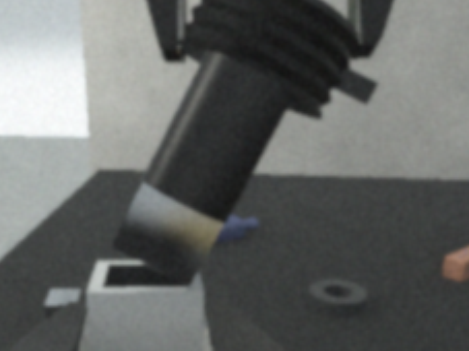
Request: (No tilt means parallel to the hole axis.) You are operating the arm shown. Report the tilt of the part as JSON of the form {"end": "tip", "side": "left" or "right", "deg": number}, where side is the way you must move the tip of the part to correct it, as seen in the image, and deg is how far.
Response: {"end": "tip", "side": "right", "deg": 28}
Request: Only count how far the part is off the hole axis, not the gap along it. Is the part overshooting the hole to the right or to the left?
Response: right
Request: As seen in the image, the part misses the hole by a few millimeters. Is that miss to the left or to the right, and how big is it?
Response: To the right, 2 mm
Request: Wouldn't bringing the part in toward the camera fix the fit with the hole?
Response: No
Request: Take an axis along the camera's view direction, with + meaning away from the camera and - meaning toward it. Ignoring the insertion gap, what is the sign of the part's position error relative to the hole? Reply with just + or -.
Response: -
